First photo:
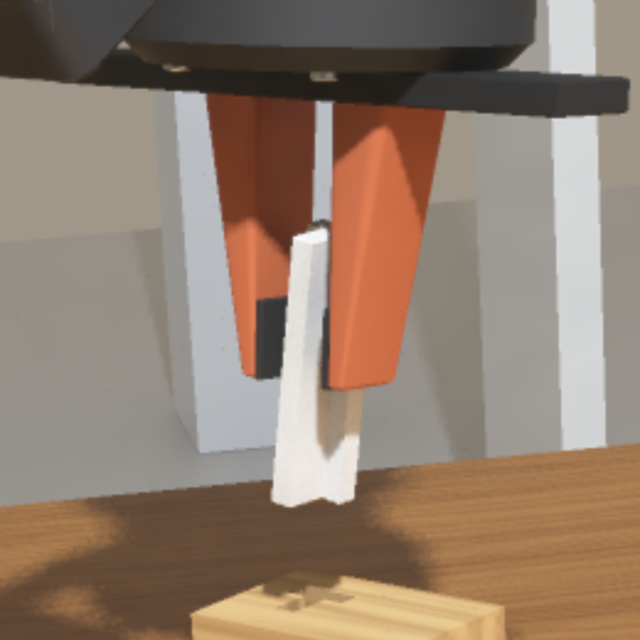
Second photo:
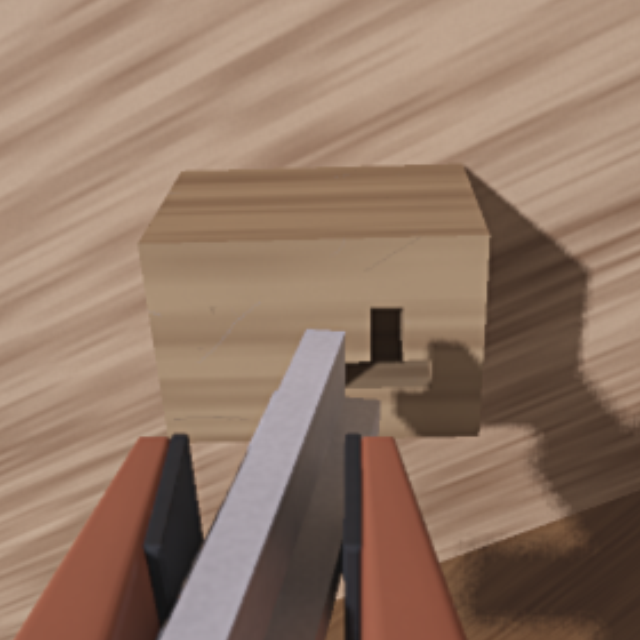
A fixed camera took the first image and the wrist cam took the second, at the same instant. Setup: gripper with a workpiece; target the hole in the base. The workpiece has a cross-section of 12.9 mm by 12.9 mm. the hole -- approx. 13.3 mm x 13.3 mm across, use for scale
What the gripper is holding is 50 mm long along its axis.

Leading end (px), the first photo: (304, 498)
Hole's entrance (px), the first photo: (307, 600)
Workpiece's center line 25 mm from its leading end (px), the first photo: (315, 368)
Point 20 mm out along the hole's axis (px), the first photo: (301, 498)
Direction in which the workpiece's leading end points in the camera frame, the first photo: [-0.06, 0.92, 0.40]
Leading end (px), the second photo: (327, 377)
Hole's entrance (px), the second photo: (387, 348)
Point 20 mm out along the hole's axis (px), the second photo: (392, 420)
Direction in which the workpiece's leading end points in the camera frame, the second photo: [0.16, -0.51, 0.84]
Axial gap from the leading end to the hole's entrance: 23.3 mm
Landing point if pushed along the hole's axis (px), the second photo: (332, 297)
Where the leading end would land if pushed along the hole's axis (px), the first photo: (311, 619)

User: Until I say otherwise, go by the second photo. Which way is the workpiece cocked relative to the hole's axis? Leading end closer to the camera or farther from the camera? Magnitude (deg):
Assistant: 1 degree closer

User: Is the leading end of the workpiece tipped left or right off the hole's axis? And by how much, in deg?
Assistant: 9 degrees right

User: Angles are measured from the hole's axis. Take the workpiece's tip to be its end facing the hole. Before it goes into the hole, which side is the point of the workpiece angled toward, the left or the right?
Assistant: It's angled toward the right.

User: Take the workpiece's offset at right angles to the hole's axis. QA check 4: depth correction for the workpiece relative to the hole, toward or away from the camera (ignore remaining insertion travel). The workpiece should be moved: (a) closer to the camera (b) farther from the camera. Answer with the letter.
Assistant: b

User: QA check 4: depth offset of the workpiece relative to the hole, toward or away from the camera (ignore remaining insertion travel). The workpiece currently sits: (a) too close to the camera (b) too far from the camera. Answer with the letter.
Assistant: a

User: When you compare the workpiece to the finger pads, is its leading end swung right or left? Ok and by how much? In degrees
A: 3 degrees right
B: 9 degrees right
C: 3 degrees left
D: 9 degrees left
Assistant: B
